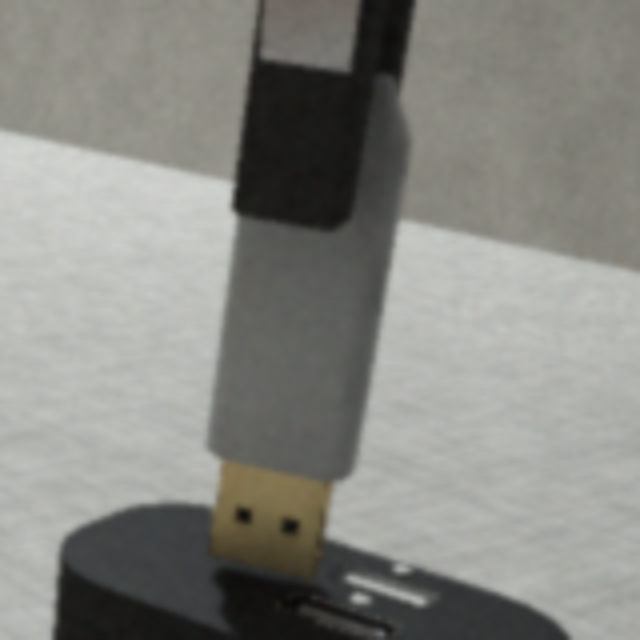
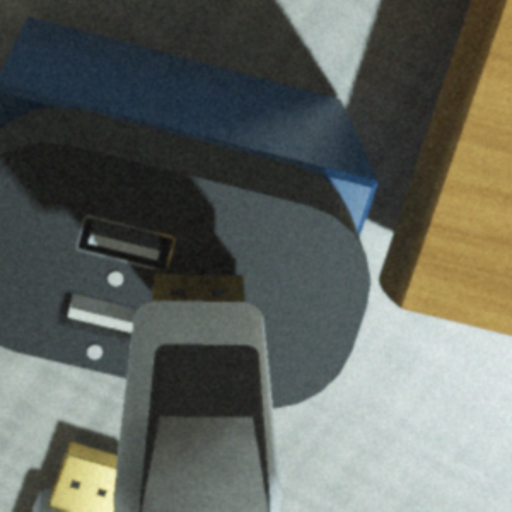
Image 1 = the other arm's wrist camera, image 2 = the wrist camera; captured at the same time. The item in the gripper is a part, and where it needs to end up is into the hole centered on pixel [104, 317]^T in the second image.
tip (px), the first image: [264, 561]
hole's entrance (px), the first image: [383, 585]
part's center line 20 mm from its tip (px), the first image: [291, 390]
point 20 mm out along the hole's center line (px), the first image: [409, 416]
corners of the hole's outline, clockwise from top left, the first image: [325, 575], [343, 563], [441, 595], [425, 608]
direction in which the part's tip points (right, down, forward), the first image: [-0.13, 0.95, 0.27]
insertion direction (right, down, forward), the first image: [-0.10, 0.96, 0.27]
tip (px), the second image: [198, 289]
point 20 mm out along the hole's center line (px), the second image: [95, 395]
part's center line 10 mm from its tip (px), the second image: [198, 324]
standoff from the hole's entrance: 1.9 mm
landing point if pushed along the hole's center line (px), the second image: [198, 282]
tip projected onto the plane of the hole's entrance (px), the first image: [262, 577]
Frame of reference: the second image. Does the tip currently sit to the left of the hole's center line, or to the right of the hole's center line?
right
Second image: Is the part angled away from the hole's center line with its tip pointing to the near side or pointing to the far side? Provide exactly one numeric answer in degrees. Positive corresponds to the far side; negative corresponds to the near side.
0
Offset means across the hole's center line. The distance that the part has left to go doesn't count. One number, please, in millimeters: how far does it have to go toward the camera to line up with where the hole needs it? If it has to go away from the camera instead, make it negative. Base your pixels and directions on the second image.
-5.5 mm
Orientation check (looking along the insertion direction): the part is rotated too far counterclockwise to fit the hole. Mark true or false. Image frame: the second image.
True
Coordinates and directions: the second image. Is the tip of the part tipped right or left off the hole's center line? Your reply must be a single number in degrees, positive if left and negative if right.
-1
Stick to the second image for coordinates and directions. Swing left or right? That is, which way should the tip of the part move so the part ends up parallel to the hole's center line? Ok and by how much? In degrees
1 degree left
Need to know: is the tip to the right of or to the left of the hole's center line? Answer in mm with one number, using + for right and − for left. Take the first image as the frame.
-13.5
